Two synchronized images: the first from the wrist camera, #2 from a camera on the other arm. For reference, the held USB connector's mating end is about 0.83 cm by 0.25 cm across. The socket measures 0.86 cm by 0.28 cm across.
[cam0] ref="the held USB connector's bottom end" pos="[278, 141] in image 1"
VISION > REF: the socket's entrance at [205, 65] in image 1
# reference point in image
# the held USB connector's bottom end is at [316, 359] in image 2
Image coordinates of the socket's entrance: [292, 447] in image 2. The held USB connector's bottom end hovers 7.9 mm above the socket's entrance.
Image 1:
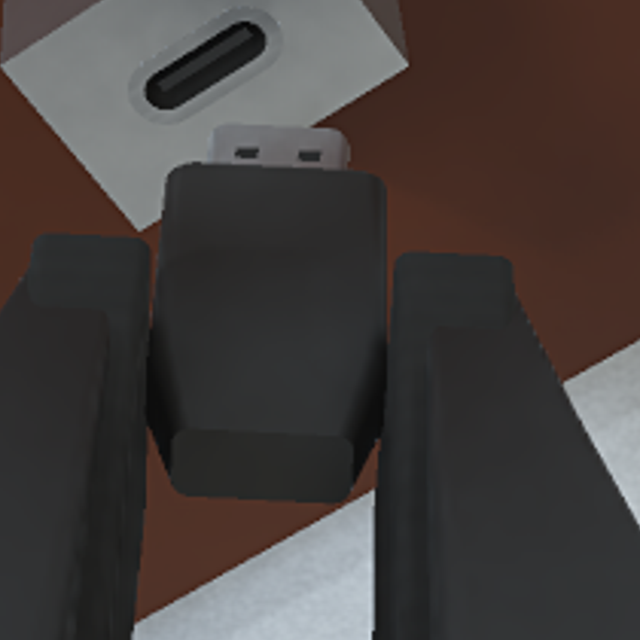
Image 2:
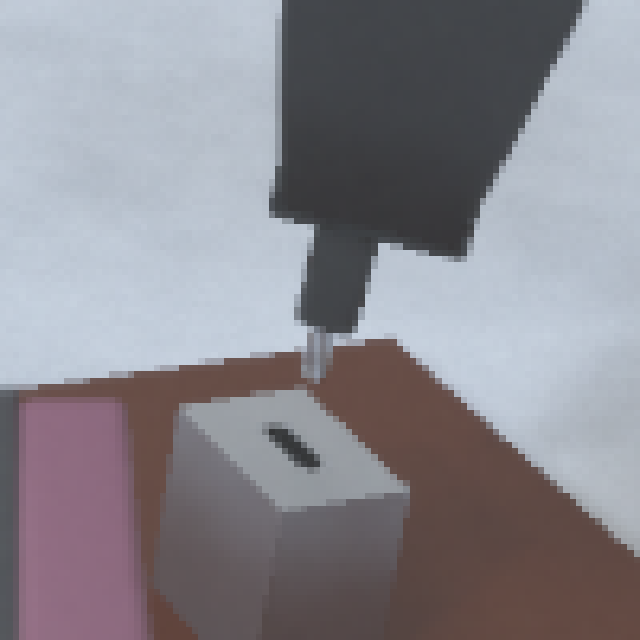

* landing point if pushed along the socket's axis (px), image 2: [304, 428]
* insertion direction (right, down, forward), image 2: [-0.12, 0.92, 0.38]
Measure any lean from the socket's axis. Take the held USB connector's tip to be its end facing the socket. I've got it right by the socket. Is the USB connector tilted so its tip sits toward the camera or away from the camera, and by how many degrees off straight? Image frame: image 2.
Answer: Tip away from the camera, 4.3°
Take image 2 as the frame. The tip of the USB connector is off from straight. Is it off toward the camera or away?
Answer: away
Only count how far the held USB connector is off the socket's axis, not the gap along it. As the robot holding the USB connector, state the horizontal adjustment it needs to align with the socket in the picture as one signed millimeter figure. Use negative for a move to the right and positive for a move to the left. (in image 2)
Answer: +1 mm
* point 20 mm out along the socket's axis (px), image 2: [324, 267]
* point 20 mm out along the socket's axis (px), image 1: [214, 237]
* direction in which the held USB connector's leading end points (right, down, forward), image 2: [-0.16, 0.88, 0.45]
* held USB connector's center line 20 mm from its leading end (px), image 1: [268, 343]
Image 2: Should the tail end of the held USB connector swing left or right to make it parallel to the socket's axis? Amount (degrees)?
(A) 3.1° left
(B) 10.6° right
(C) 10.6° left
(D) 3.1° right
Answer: A
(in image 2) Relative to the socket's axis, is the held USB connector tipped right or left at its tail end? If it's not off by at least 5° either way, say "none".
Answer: none
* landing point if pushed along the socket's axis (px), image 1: [272, 77]
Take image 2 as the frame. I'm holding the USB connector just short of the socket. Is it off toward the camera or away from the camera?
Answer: It's off away from the camera.
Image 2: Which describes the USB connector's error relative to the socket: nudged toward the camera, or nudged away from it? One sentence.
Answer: It's nudged away from the camera.
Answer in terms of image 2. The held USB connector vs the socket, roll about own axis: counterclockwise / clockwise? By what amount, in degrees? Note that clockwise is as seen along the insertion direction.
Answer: 36.5° clockwise
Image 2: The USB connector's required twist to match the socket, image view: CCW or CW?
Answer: CCW
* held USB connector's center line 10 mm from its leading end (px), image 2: [336, 274]
